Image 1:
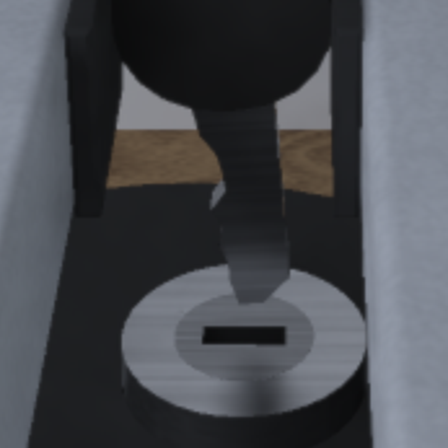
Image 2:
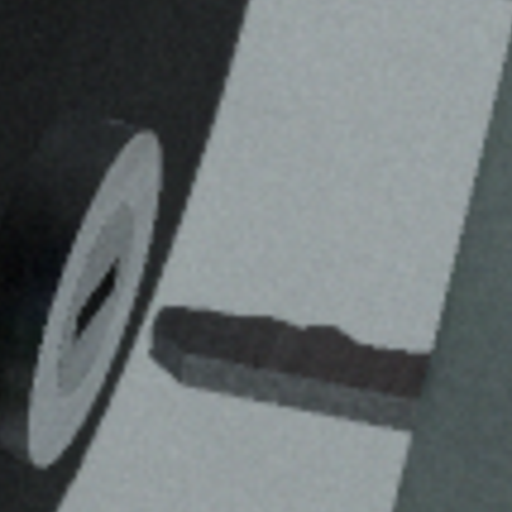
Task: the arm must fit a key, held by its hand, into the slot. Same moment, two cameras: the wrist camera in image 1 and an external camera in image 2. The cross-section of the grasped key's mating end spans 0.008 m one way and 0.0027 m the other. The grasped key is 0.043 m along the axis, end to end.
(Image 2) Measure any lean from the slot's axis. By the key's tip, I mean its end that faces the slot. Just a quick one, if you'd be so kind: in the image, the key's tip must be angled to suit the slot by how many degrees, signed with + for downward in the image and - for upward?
-6°
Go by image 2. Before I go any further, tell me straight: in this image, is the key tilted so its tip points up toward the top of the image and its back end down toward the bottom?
No
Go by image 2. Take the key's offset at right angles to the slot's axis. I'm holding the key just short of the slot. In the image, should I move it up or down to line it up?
up
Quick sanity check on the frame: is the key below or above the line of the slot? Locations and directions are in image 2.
Below
